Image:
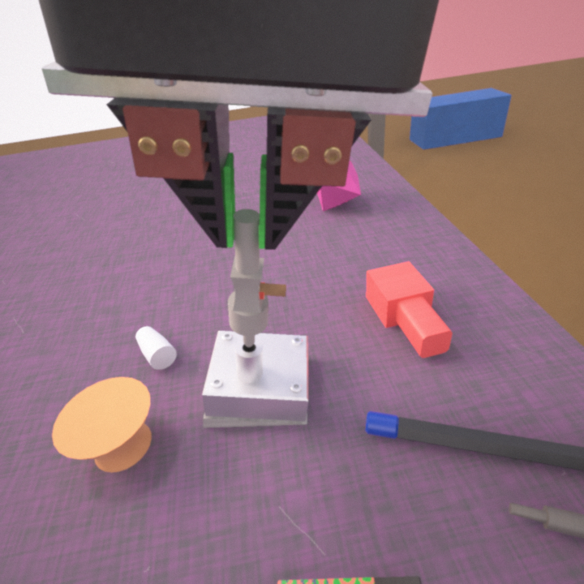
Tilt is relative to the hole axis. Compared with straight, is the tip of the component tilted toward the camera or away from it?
The tip is tilted 5.6° away from the camera.
